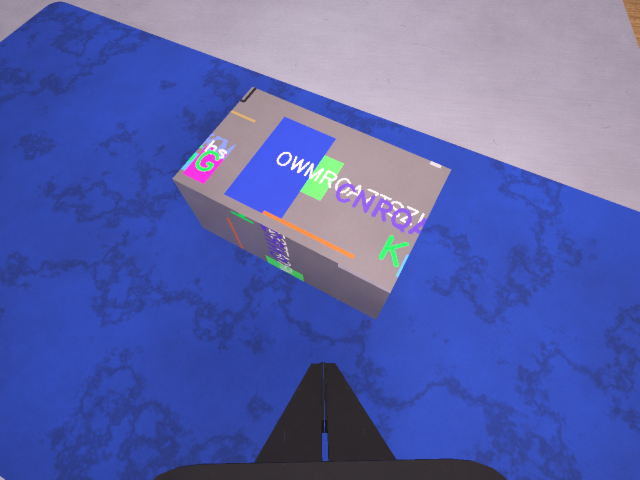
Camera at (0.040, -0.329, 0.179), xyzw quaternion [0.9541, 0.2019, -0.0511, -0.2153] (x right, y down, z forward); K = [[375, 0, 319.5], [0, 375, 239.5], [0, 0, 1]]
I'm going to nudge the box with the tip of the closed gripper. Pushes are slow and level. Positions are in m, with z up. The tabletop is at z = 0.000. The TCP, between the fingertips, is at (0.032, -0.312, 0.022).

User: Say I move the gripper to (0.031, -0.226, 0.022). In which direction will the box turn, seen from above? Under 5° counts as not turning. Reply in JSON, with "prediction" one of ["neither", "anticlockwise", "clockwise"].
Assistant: {"prediction": "anticlockwise"}

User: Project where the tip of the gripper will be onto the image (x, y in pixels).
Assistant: (393, 198)
